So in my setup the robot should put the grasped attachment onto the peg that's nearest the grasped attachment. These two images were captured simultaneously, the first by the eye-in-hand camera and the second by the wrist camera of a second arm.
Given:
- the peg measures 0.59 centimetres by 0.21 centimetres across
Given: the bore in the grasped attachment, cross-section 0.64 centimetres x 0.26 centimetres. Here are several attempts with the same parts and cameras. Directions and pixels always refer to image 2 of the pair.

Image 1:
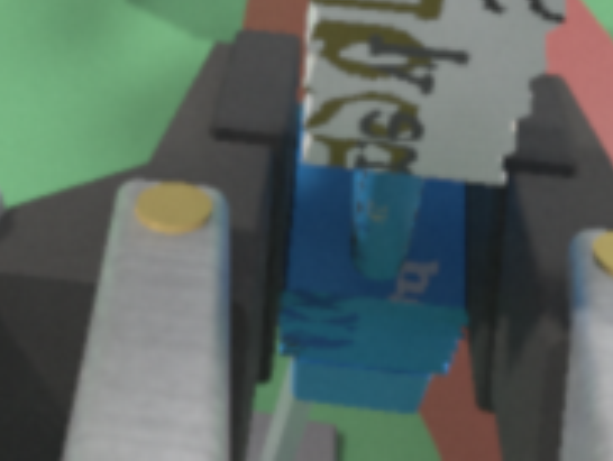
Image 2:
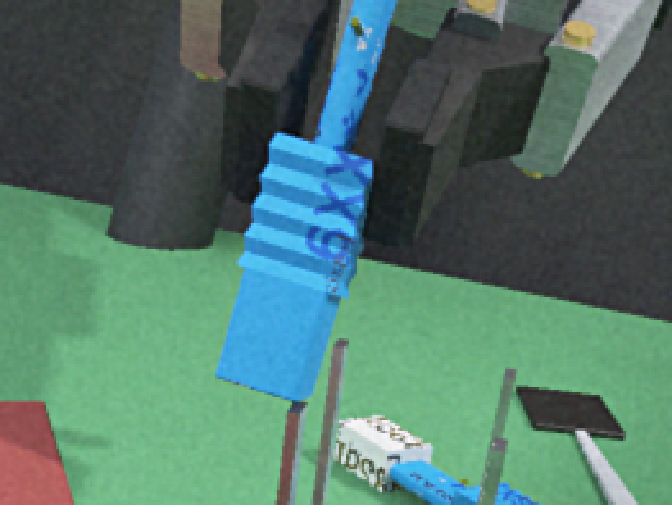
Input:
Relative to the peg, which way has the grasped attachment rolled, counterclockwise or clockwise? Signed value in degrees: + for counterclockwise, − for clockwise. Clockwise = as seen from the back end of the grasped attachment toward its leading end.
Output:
0
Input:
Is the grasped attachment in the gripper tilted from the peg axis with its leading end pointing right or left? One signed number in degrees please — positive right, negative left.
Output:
-10
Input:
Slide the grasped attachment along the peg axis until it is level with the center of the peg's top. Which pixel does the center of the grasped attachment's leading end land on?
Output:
(262, 409)

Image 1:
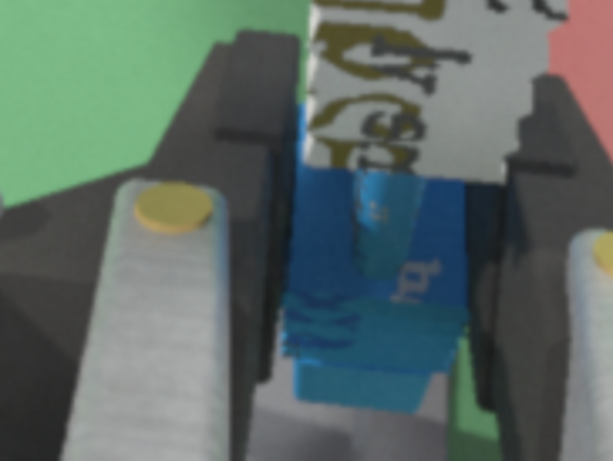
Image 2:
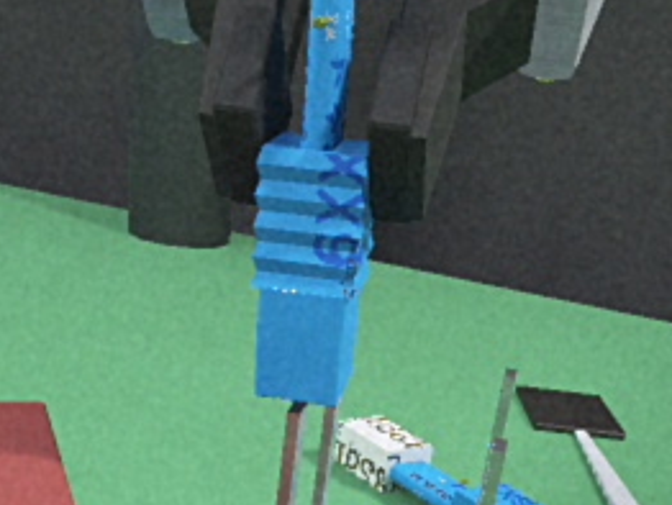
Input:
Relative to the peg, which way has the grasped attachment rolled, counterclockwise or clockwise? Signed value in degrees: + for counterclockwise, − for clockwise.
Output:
1
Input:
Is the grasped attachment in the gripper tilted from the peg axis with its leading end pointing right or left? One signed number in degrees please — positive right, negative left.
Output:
3
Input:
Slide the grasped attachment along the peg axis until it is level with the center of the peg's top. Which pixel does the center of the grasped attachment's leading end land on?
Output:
(300, 410)

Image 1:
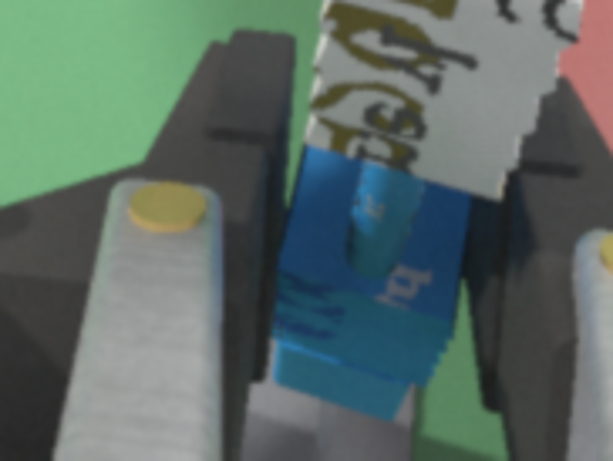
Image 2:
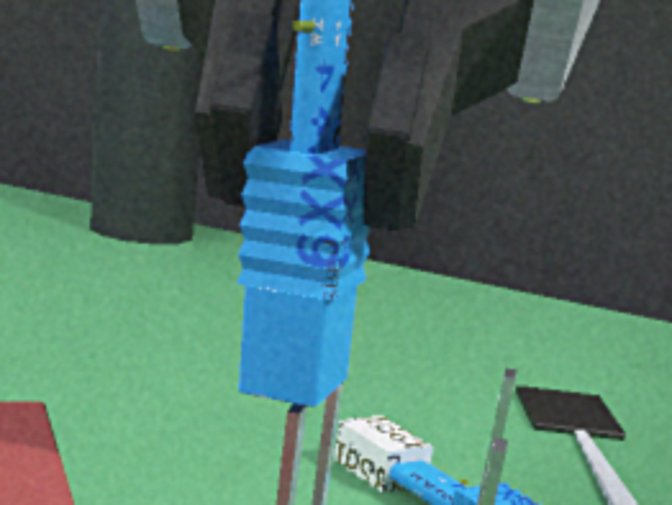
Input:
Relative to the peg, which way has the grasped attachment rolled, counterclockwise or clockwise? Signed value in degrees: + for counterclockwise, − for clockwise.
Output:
-7
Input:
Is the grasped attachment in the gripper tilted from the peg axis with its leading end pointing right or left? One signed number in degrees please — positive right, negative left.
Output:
2
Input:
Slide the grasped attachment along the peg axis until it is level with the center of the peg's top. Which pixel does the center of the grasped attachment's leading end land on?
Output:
(291, 404)

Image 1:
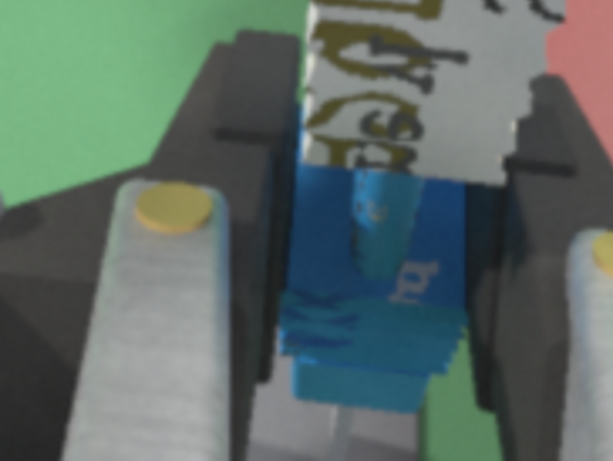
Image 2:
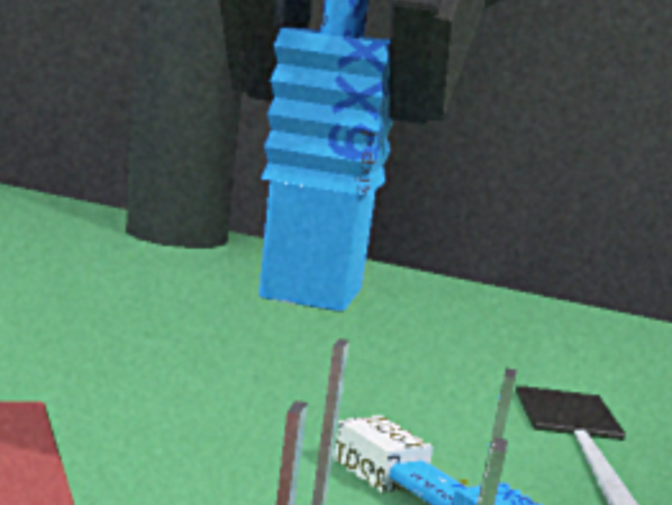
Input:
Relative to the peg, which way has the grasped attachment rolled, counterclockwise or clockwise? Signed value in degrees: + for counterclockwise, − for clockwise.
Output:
0
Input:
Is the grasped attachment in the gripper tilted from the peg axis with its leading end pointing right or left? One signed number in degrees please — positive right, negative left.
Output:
0
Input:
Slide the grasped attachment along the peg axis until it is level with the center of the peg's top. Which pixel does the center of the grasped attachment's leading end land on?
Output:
(297, 407)

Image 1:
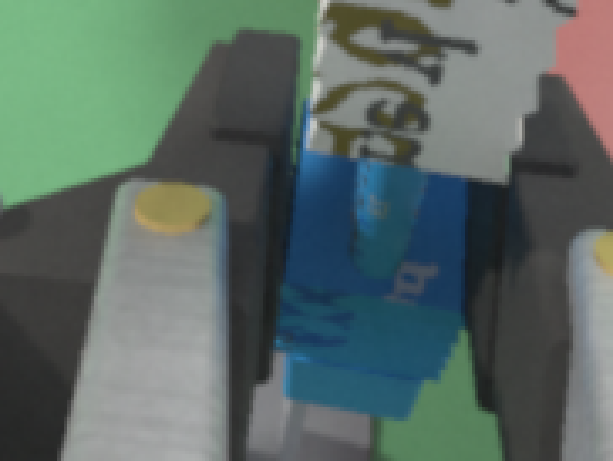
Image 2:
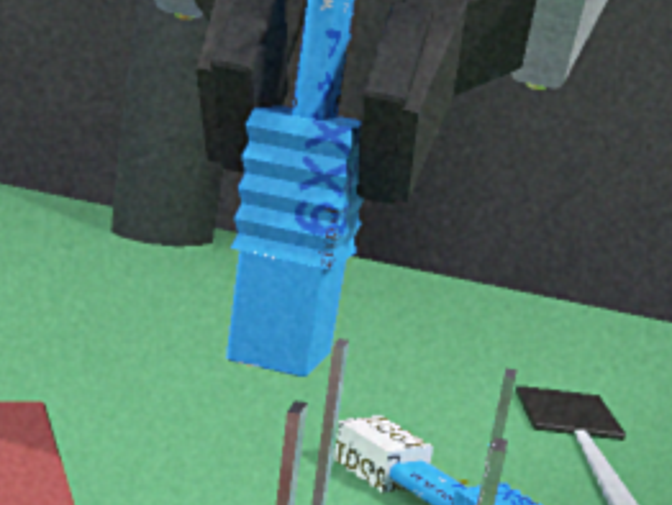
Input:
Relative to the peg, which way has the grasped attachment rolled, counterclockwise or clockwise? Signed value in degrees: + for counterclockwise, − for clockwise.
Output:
-3
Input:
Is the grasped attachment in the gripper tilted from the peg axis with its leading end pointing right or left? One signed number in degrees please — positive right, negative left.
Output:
-2
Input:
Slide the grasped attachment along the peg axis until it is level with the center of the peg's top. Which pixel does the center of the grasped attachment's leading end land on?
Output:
(274, 401)
